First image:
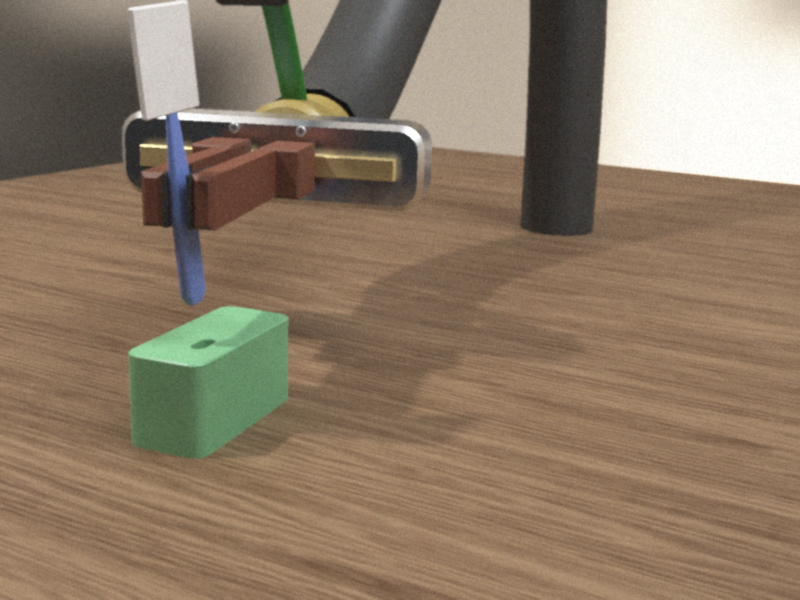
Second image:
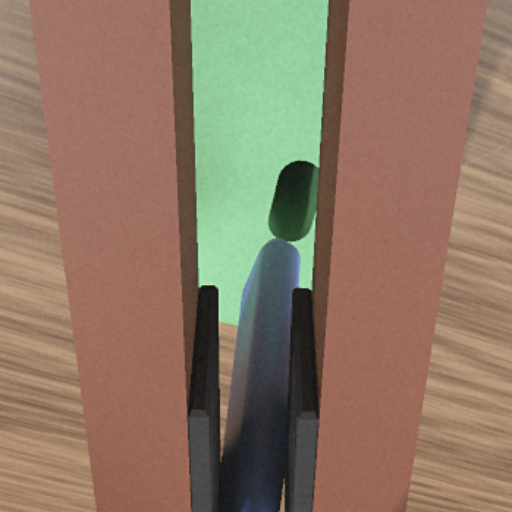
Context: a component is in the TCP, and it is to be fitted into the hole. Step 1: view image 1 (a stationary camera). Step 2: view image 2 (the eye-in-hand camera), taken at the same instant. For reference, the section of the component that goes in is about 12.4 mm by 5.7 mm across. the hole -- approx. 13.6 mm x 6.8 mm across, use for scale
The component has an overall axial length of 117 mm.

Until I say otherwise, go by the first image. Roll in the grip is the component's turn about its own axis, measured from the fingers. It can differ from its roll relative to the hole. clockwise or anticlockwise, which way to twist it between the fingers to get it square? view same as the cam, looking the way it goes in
anticlockwise
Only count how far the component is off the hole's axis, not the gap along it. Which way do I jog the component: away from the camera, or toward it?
toward
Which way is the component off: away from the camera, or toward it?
away
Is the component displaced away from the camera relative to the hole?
Yes
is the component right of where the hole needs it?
no
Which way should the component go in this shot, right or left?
It should go right.
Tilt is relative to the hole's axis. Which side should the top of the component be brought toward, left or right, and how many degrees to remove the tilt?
Right, 5°
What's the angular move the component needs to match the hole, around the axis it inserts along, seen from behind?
7 degrees counterclockwise
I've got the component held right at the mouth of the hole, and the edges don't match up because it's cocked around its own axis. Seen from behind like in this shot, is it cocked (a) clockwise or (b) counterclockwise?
a
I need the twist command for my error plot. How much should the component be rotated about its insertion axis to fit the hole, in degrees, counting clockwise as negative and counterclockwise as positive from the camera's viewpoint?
7°
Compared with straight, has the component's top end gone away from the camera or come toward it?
Toward
